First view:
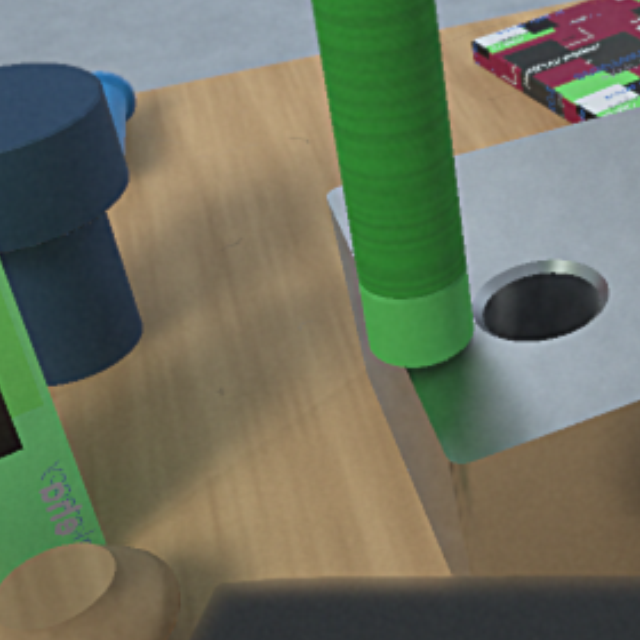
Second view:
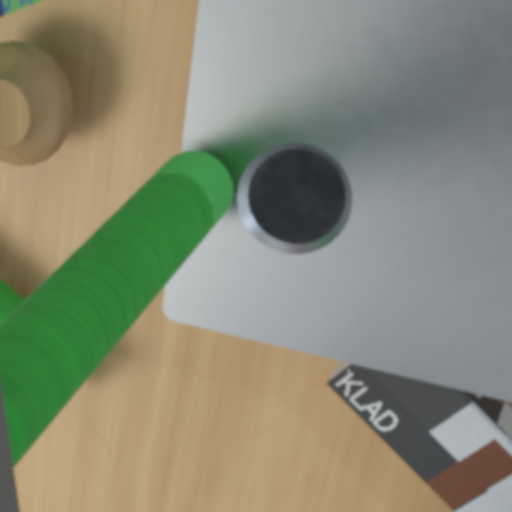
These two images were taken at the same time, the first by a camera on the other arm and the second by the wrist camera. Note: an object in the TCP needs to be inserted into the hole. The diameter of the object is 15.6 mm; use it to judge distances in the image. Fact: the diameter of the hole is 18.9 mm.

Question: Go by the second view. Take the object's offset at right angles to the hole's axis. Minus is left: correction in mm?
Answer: 19.3 mm
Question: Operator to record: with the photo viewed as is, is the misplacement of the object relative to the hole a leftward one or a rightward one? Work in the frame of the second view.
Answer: Leftward
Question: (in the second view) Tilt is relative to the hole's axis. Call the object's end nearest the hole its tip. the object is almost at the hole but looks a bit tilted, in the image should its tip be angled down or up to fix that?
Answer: its tip should be angled down.
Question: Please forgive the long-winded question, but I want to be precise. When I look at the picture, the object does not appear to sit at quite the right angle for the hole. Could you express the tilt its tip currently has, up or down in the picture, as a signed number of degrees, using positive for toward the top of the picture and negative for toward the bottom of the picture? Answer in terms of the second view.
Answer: +3°
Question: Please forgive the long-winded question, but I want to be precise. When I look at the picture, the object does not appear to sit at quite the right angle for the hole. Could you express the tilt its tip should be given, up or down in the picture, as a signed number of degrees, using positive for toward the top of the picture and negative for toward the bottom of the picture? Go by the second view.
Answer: -3°
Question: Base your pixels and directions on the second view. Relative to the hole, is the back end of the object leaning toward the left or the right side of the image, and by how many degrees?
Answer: Toward the right side, 2 degrees
